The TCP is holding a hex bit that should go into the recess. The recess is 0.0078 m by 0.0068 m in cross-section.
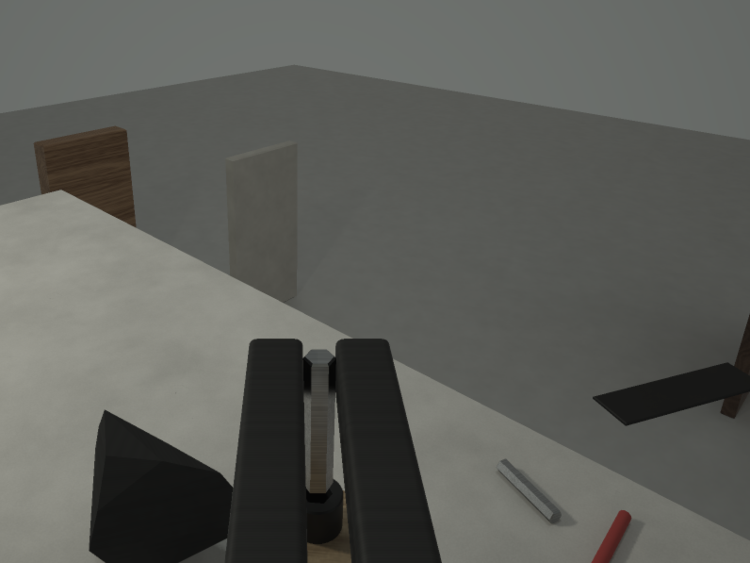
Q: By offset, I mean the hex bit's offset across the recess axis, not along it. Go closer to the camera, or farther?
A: Farther.
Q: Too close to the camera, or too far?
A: Too close.
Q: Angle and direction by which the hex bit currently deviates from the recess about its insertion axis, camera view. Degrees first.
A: 6° counterclockwise
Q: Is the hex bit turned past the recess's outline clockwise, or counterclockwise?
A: counterclockwise
